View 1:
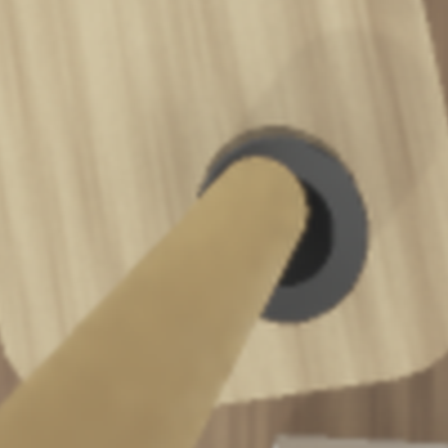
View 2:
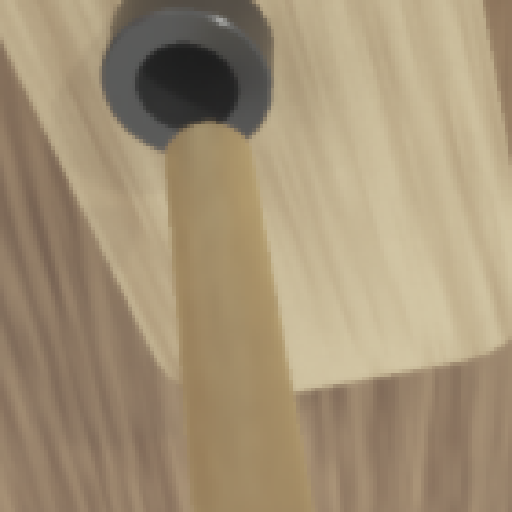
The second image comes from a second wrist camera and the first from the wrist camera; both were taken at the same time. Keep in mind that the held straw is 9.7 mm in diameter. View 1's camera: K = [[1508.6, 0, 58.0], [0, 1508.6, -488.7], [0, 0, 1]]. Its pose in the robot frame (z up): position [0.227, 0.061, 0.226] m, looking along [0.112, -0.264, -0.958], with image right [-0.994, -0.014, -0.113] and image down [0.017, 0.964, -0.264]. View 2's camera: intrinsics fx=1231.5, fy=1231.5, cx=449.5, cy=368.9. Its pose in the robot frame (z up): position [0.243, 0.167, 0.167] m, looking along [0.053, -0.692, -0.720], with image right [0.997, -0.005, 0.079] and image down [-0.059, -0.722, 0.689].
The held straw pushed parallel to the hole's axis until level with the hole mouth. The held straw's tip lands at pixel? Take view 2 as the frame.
(214, 115)
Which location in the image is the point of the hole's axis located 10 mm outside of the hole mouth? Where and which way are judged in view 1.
(284, 247)
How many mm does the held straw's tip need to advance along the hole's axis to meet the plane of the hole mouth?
9.2 mm
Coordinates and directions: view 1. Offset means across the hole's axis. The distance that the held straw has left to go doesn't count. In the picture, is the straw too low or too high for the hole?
It's too high in the picture.
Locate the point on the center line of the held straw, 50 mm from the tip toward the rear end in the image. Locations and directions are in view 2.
(252, 506)
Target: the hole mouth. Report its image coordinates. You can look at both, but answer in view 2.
(187, 88)
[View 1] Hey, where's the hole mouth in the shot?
(281, 229)
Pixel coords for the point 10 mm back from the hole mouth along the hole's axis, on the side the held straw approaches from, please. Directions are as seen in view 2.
(180, 137)
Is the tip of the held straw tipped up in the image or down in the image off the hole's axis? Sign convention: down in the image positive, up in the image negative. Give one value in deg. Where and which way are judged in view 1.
0
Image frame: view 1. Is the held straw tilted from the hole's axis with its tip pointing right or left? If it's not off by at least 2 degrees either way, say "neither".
Right
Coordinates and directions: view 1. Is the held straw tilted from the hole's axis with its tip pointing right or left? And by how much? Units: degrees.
Right, 7 degrees
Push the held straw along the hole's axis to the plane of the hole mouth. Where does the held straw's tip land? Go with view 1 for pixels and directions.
(258, 192)
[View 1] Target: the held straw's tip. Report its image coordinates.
(259, 206)
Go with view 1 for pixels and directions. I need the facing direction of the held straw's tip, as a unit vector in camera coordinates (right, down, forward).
[0.24, 0.27, 0.93]
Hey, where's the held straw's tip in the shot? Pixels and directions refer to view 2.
(209, 161)
